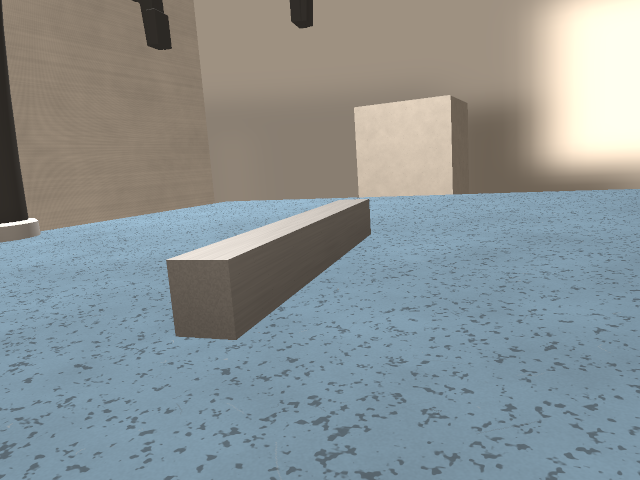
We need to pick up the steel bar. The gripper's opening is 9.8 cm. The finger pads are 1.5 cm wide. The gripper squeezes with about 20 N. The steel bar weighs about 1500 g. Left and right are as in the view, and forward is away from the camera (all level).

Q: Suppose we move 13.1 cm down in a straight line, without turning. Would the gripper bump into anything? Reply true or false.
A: true
